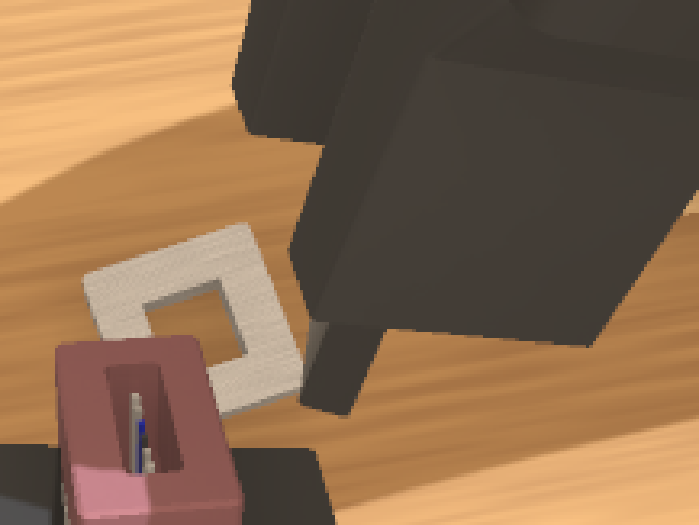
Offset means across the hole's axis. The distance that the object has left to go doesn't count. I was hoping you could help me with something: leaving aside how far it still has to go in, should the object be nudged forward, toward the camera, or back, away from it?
forward
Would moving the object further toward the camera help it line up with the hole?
Yes
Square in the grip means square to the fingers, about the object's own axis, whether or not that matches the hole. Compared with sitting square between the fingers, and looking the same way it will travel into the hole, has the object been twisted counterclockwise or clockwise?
clockwise
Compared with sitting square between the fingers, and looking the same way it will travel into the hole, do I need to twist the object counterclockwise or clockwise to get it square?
counterclockwise
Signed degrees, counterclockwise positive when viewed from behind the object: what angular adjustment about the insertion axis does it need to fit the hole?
+17.9
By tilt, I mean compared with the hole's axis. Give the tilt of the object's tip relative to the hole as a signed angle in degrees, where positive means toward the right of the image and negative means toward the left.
-11.5°
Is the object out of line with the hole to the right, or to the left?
right
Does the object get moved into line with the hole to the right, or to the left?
left
